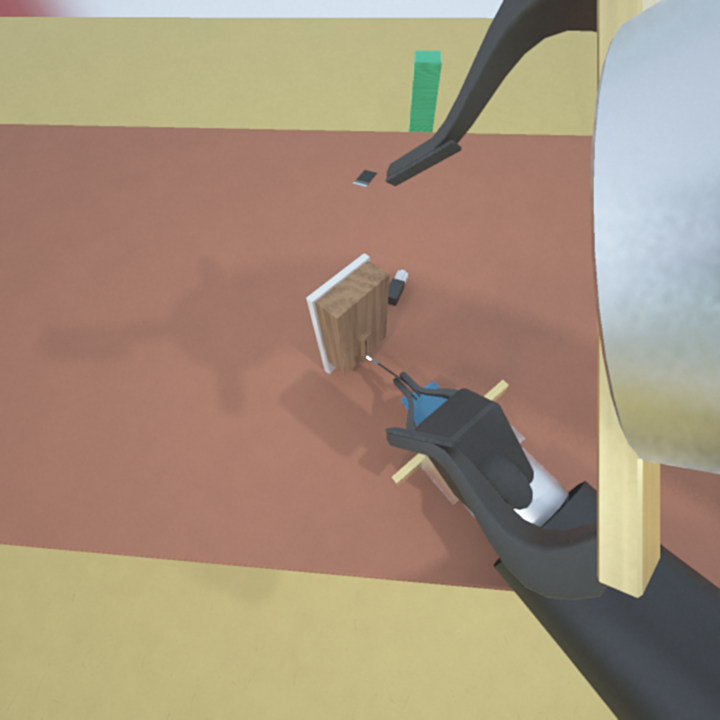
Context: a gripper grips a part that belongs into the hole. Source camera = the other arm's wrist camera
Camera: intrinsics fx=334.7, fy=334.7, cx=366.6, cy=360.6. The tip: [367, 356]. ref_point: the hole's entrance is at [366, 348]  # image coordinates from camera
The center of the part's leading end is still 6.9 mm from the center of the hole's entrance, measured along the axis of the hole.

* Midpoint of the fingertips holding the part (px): [397, 376]
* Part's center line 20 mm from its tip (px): [388, 370]
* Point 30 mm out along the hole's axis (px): [394, 369]
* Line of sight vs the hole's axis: 68°
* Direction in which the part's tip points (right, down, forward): [-0.82, -0.56, 0.06]
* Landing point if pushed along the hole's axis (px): [361, 351]
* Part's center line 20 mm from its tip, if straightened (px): [386, 371]
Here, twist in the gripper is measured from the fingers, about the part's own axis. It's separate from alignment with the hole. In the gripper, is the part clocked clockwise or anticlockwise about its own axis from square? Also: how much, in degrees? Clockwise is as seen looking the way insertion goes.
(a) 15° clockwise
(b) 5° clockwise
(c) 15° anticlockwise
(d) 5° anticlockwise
c
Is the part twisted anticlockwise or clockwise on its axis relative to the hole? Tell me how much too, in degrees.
28° anticlockwise
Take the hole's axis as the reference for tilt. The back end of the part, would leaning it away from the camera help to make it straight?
No
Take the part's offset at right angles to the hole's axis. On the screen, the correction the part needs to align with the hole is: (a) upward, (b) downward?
(a) upward
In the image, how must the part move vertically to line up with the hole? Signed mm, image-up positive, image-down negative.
+5 mm
